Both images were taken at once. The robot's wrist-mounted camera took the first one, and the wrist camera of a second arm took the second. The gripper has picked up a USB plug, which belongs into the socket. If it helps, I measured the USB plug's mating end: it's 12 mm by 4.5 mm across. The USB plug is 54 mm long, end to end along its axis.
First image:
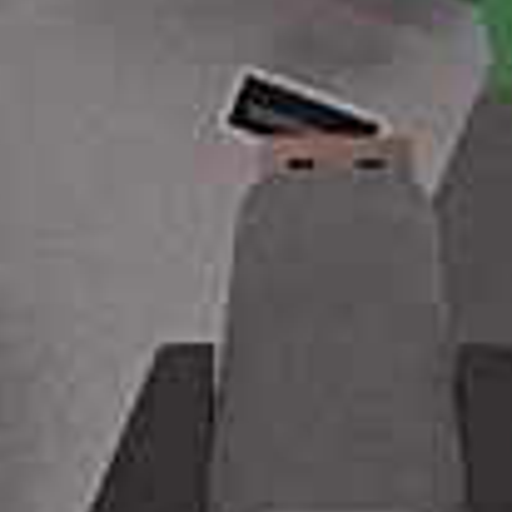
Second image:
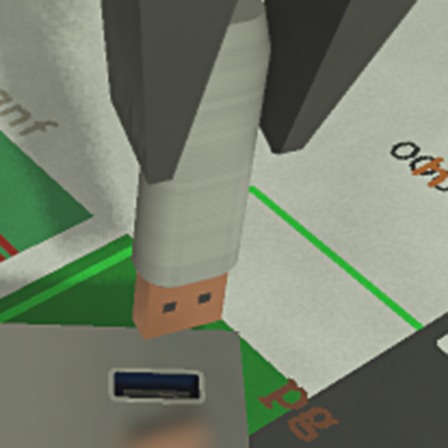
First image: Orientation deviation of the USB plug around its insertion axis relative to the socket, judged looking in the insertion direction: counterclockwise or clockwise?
counterclockwise

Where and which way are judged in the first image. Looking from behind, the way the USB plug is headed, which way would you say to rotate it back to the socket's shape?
Clockwise.

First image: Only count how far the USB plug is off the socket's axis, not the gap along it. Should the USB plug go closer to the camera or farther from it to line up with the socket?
Farther

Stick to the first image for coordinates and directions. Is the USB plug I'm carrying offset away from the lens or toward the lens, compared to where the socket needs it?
It's offset toward the lens.
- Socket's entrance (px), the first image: [303, 124]
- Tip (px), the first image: [336, 161]
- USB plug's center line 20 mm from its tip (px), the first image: [336, 278]
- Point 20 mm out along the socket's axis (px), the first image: [299, 227]
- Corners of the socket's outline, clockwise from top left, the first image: [246, 73], [381, 124], [360, 175], [225, 124]
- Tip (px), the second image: [176, 319]
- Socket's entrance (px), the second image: [156, 385]
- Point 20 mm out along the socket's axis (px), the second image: [167, 289]
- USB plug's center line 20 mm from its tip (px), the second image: [189, 216]
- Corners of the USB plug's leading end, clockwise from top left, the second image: [131, 318], [208, 298], [222, 320], [143, 341]
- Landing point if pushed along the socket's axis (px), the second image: [170, 373]
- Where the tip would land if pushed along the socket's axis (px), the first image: [336, 107]
